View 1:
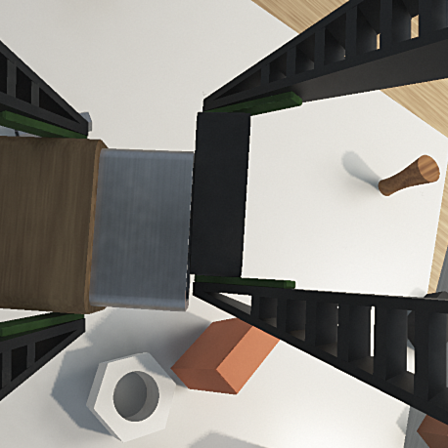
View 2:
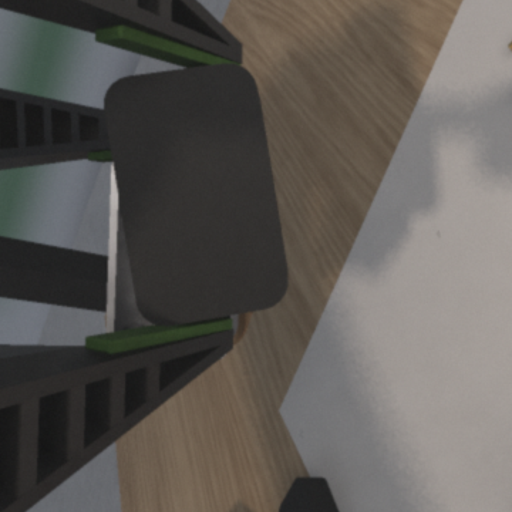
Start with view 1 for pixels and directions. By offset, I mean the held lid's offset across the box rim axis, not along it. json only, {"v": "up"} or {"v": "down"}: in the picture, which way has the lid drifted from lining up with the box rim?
{"v": "up"}

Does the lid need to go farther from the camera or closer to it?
Closer to the camera, by 8.3 mm.

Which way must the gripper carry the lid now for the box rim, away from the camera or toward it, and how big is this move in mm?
Toward the camera, 8.3 mm.
